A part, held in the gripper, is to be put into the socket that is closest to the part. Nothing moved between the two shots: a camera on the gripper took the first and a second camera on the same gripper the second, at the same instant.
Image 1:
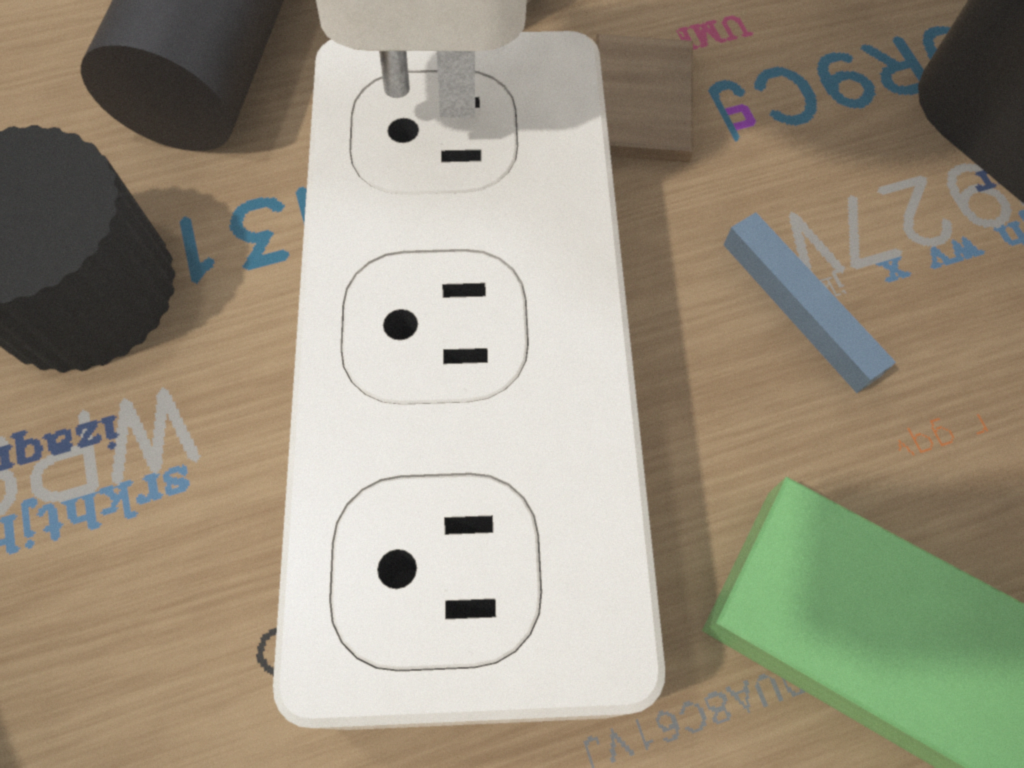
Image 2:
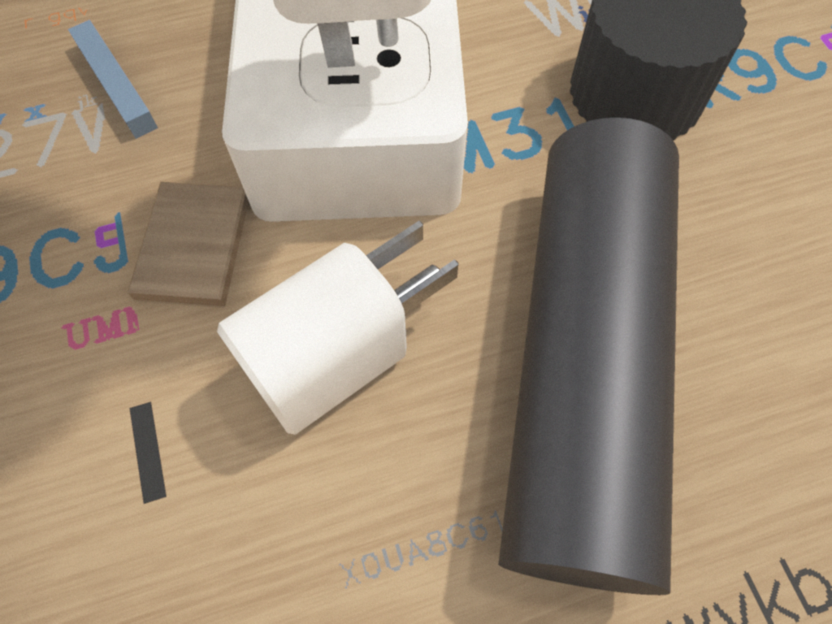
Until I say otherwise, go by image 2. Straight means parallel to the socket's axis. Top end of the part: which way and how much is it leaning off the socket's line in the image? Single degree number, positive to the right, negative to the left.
-2°

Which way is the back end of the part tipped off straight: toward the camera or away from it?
The back end is tipped toward the camera.

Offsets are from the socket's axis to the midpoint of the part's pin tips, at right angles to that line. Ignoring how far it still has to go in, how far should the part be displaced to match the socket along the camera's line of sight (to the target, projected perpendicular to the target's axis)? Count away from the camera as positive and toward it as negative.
+2.5 mm

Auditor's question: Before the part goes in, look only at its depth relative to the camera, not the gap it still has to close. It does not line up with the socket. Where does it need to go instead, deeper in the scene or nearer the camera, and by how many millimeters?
Deeper in the scene, 2.5 mm

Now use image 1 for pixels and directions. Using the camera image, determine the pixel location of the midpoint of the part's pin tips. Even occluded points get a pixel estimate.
(429, 91)

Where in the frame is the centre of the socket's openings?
(434, 129)

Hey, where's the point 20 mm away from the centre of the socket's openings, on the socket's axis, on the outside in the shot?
(424, 50)

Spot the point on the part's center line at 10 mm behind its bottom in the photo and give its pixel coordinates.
(426, 45)

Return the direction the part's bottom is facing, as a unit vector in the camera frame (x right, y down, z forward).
[-0.04, 0.48, 0.88]

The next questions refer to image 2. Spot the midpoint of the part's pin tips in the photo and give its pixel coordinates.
(363, 41)

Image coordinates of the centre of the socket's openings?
(364, 59)

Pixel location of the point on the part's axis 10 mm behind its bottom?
(358, 9)

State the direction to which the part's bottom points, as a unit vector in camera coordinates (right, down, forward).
[0.04, 0.34, 0.94]

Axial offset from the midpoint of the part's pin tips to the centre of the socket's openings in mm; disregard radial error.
7.7 mm

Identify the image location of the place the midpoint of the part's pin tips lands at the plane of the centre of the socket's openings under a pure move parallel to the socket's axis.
(366, 66)

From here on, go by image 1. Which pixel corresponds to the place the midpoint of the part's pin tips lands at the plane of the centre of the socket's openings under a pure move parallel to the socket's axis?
(432, 119)

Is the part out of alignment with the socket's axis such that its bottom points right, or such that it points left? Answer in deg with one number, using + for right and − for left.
-2

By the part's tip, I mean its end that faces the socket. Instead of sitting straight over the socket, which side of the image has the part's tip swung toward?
Left
